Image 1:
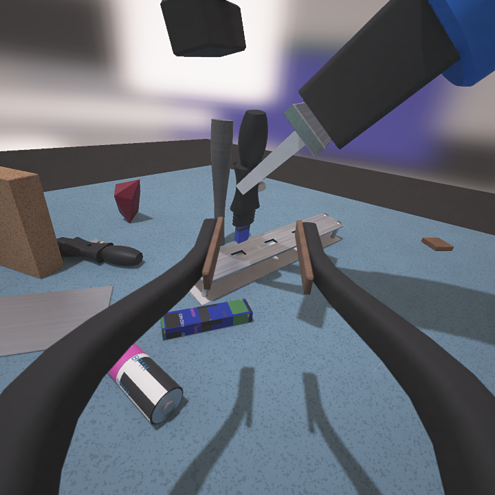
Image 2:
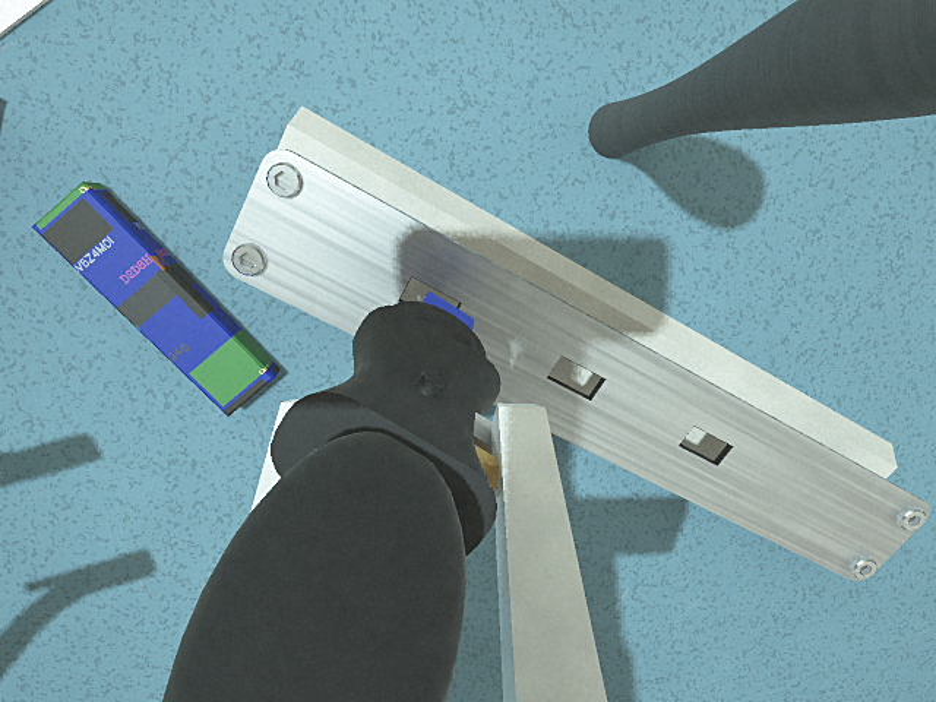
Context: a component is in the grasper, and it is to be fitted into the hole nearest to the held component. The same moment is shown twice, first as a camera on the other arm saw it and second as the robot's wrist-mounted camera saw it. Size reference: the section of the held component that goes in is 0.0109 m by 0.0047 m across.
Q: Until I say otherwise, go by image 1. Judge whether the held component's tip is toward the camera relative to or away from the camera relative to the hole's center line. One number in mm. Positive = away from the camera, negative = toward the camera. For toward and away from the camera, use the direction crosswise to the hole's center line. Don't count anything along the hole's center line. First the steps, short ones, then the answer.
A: Image 1: leading end at x=241, y=240, hole at x=238, y=254
Image 2: leading end at x=446, y=312, hole at x=430, y=302
Let g be the gap along the axis, d the offset away from image 1's camera, and s the offset to the right in image 1
s ≈ -0.4 mm
In image 1 it looks 11.1 mm out along the axis: 0.8 g + 0.59 d = 11.1
In image 2 it looks 3.5 mm across the axis (right is positive): 0.96 d + 0.28 s = 3.5
Solving: g = 11.1 mm, d = 3.8 mm
Answer: +3.8
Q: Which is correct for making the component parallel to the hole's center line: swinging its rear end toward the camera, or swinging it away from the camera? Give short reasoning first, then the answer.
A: If it were straight, the component would be seen about 56° from end-on
It's seen about 51° from end-on
Its rear end leans 56 - 51 = 5° toward the camera, so its leading end points away from the camera
Answer: Away
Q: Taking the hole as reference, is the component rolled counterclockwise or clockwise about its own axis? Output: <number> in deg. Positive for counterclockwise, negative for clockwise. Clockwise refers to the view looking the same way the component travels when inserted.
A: -3
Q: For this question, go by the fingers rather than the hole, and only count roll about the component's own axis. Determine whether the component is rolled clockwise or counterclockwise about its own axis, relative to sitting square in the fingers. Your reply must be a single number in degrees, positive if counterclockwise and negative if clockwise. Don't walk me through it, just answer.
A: -29
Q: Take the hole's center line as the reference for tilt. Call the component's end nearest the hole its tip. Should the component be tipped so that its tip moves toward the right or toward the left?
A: Its tip should move toward the left.
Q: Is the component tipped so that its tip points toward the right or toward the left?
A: Its tip points toward the right.
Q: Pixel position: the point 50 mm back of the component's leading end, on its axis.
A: x=247, y=186
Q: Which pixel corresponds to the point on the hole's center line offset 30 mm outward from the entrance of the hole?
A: x=245, y=223
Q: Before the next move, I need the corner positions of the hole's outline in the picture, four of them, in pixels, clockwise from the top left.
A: x=230, y=254, x=241, y=250, x=246, y=254, x=235, y=258
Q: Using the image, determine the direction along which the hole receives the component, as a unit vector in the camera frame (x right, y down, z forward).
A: [-0.19, 0.80, 0.57]
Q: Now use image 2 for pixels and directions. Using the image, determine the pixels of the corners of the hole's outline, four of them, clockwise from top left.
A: x=411, y=277, x=461, y=303, x=447, y=326, x=398, y=301
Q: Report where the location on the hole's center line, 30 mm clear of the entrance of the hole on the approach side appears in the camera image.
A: x=428, y=352
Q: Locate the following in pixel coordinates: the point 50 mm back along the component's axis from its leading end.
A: x=409, y=414
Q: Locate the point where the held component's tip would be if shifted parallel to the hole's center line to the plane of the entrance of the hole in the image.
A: x=445, y=296
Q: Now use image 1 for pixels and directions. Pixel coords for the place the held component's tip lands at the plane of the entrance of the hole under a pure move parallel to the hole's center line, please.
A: x=238, y=251
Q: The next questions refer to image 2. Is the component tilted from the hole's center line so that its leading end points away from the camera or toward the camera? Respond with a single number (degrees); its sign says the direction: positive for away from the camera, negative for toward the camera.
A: +3
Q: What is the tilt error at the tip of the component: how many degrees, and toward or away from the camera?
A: 3° away from the camera
